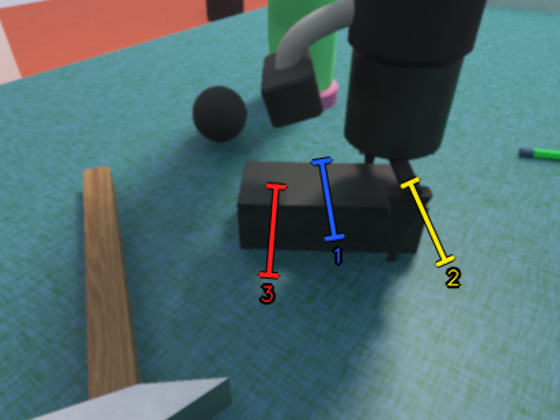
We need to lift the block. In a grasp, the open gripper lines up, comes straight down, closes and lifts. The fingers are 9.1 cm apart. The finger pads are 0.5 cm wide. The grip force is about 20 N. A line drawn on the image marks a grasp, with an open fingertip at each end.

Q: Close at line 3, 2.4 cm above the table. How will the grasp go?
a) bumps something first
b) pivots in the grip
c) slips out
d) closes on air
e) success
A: a
